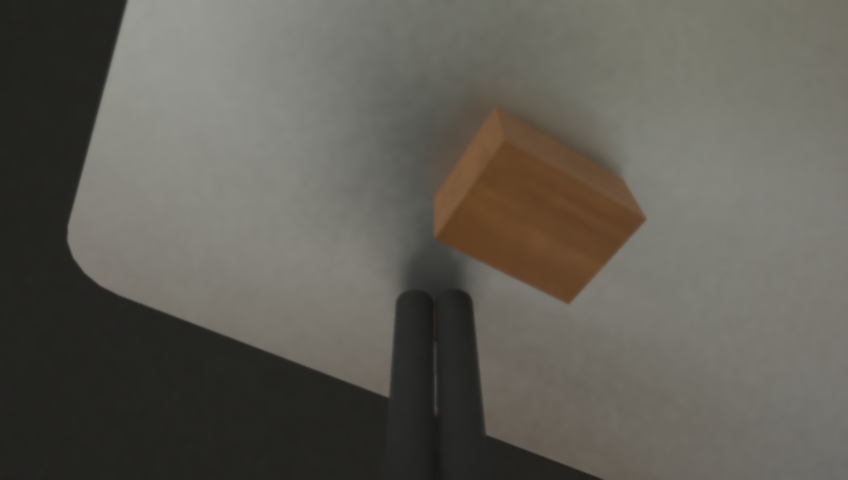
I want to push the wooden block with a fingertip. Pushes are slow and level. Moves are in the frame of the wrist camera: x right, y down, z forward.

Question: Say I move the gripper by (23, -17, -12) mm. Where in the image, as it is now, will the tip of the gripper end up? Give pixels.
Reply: (551, 238)

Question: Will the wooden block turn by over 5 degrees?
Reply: Yes.

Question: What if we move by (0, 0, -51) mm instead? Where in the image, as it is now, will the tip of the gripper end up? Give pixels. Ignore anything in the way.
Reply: (441, 373)
